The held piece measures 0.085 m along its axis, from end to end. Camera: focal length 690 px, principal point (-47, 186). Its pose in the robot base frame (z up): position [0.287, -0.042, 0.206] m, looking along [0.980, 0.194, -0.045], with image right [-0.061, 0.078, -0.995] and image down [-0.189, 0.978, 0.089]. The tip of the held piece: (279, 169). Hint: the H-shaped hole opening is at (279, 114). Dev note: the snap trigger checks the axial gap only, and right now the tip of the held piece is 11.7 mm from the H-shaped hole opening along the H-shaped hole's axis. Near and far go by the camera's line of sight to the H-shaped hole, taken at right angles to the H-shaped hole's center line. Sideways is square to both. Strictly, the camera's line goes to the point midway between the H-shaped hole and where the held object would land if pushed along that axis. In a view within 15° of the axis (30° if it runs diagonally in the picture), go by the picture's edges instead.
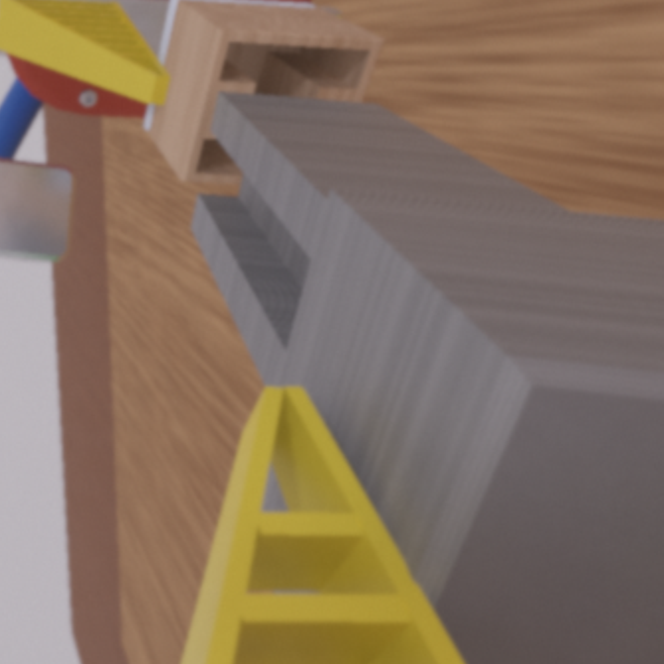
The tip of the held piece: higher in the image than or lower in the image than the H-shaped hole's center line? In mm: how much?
6.7 mm lower
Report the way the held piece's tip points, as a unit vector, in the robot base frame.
[0.97, -0.16, -0.20]
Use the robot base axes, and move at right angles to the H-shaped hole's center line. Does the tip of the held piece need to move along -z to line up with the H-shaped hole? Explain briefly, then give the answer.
Move toward the bottom of the picture ≈ -6.7 mm, along [0.25, 0.69, 0.68]
Move to the far side ≈ -0.3 mm, along [0.15, 0.66, -0.73]
z: -6.7 × 0.68 + -0.3 × -0.73 = -4.3 mm
Answer: yes
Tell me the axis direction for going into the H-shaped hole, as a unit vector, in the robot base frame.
[0.96, -0.28, -0.06]
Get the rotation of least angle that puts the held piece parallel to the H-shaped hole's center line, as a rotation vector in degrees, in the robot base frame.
[-3, -8, -7]
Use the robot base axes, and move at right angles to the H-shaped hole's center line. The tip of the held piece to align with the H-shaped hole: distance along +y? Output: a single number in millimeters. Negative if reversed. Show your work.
Move toward the bottom of the picture ≈ -6.7 mm, along [0.25, 0.69, 0.68]
Move to the far side ≈ -0.3 mm, along [0.15, 0.66, -0.73]
y: -6.7 × 0.69 + -0.3 × 0.66 = -4.8 mm
Answer: -4.8
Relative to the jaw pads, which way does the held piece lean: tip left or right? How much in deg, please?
9° right
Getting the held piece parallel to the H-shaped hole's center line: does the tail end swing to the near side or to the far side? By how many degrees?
11° to the far side
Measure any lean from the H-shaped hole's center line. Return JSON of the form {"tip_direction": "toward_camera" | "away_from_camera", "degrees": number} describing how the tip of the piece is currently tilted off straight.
{"tip_direction": "away_from_camera", "degrees": 11}
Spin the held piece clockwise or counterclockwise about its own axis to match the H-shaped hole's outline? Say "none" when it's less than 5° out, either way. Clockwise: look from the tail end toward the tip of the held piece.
none
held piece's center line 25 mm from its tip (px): (335, 229)
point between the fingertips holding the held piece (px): (509, 415)
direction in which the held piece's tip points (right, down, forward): [0.12, -0.36, 0.93]
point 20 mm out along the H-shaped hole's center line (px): (335, 161)
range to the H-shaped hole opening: 14.1 cm
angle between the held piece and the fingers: 17°
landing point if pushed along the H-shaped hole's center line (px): (251, 141)
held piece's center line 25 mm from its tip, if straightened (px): (358, 247)
